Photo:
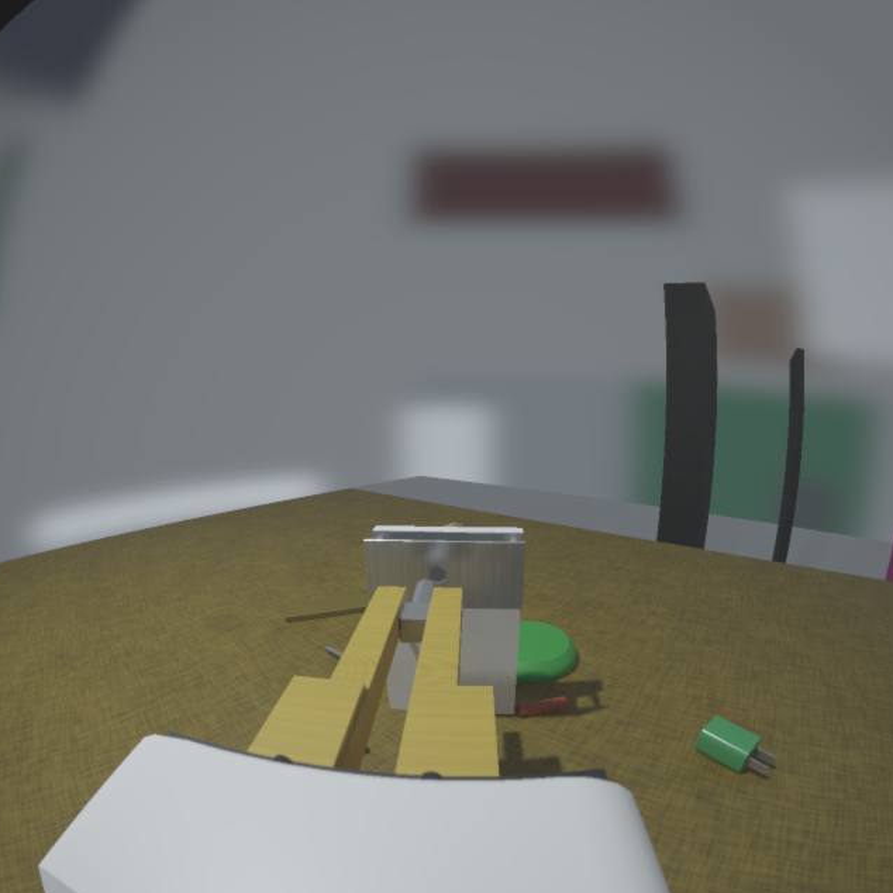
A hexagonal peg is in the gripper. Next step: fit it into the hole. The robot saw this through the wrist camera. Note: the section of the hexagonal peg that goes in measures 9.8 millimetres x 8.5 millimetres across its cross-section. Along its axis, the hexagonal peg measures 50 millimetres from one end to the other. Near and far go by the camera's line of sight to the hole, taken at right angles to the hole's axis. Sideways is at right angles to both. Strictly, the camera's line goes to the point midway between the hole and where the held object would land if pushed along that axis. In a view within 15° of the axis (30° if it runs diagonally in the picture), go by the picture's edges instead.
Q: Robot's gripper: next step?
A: Swing the hexagonal peg's back end 3 degrees to the left, pivoting on its tip. Shift the hexagonal peg 4.2 mm to the right and 1.6 mm toward the viewer. Then guide it straight in.
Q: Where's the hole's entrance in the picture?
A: [437, 575]
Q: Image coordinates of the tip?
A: [425, 586]
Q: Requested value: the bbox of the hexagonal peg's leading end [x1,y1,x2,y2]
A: [417, 578, 433, 594]
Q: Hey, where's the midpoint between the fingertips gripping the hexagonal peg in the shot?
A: [420, 599]
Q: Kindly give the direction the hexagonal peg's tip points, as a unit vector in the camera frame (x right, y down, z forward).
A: [0.00, -0.21, 0.98]
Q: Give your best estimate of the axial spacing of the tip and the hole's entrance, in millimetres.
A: 17.1 mm
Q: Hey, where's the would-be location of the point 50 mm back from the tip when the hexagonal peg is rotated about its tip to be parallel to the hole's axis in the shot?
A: [408, 631]
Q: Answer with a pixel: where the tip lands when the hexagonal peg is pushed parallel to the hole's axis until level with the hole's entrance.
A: [430, 575]
